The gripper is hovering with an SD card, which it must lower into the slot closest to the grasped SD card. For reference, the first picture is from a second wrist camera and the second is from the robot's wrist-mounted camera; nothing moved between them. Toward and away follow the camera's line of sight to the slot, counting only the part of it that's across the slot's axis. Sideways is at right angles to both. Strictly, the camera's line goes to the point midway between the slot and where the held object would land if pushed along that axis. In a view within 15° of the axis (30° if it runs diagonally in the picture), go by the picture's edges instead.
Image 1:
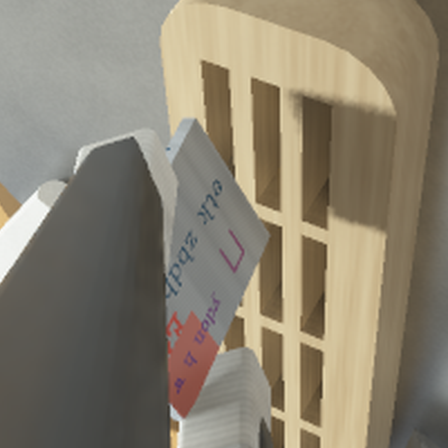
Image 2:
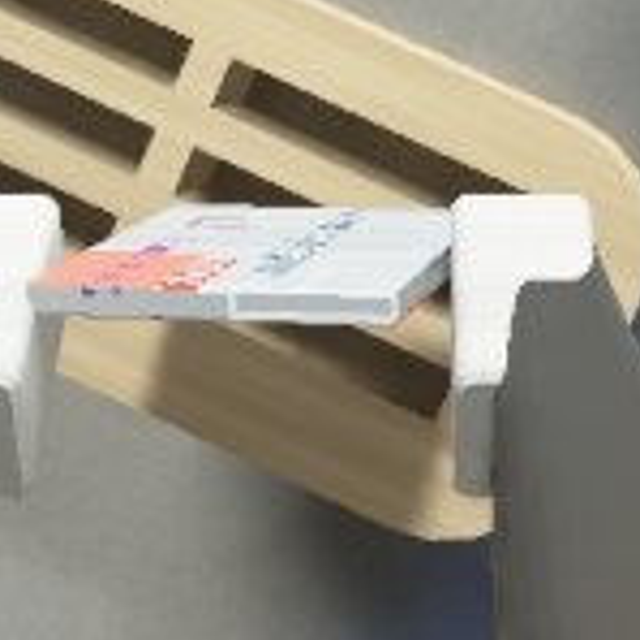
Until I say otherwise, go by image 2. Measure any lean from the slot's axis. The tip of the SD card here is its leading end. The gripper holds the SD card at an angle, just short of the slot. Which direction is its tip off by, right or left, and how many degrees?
Right, 5 degrees
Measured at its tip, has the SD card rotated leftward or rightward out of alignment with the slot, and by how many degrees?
Rightward, 5°
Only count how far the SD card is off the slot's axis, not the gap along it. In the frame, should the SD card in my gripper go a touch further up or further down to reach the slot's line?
down
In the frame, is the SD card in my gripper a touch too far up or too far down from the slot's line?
up
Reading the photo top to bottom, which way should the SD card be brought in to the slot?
Toward the bottom
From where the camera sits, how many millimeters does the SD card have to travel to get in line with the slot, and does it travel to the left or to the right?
1.0 mm, to the left
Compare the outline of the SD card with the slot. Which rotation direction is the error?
Counterclockwise
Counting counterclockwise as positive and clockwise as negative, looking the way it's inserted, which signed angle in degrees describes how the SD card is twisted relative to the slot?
24°
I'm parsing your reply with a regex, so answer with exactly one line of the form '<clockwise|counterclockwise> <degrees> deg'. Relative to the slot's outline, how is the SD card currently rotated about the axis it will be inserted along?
counterclockwise 24 deg
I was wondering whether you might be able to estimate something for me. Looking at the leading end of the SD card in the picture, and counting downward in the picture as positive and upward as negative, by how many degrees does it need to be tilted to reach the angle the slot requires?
+5°
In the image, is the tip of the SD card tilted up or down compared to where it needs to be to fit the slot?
up
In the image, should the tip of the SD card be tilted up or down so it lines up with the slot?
down
